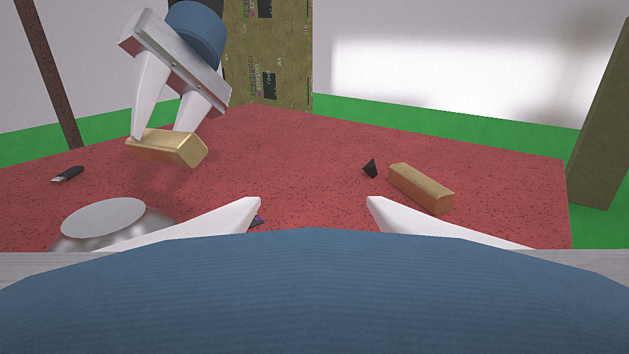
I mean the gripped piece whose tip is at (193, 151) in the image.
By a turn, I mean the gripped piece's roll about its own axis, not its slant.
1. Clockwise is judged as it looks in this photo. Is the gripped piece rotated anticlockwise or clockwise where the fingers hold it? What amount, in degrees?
14.1° clockwise
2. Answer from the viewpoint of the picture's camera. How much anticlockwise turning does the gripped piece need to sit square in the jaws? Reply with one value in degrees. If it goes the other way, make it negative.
14.1
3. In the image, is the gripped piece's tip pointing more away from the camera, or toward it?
toward
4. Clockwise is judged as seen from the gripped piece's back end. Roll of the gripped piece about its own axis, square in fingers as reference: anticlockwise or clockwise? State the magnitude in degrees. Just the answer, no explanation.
14.1° anticlockwise
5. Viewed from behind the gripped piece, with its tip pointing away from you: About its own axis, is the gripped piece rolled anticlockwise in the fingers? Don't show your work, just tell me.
yes
